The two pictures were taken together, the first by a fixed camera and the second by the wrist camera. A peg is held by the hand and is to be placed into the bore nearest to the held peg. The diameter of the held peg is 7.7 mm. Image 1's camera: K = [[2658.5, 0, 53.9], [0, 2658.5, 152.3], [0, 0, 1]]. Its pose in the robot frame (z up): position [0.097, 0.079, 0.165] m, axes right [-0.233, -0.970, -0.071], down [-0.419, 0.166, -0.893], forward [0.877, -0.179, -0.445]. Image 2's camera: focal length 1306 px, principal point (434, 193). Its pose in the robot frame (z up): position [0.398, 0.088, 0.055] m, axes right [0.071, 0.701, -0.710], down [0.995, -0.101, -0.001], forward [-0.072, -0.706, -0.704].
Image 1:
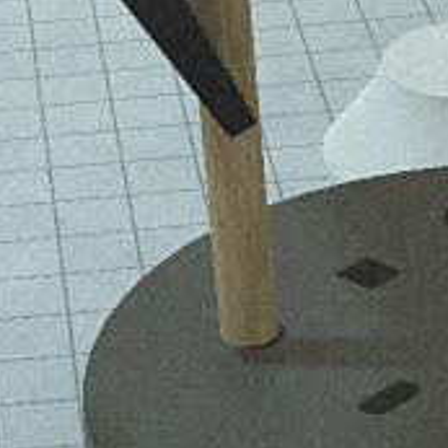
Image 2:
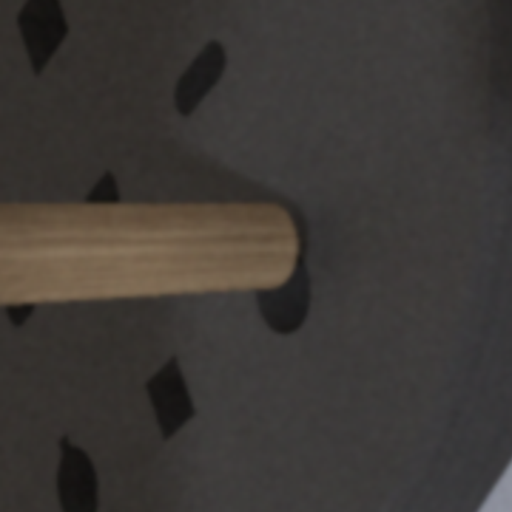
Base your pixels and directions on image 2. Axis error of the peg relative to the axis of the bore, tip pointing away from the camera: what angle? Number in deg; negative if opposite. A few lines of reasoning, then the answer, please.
Tip at (268, 245)
20 mm back along its center line: (71, 251)
If it were straight, that would be at (66, 252)
The difference has a component of 5.2 px closer to the camera
At about 6.43 px/mm, that's 5.2 / 6.43 = 0.8 mm
Its rear end leans asin(0.8 / 20) = 2° that way, so its tip points farther from the camera
Answer: 2
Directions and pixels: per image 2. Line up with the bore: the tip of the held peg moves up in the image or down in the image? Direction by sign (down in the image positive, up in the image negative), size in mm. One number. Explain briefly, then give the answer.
Tip at (268, 245), bore at (282, 290)
Gap along the axis ≈ 3.0 mm
Pushed straight in, it lands at (295, 244)
Its miss has a component of 45.2 px up in the image
Scale that way ≈ 10.84 px/mm
Offset = 45.2 / 10.84 = 4.2 mm
Answer: 4.2
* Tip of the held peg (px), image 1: (249, 331)
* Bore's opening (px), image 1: (256, 332)
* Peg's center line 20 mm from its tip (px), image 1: (237, 200)
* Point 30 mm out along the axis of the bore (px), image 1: (248, 135)
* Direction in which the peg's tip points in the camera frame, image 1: [0.11, 0.88, 0.45]
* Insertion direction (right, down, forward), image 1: [0.07, 0.89, 0.45]
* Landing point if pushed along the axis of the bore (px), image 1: (250, 350)
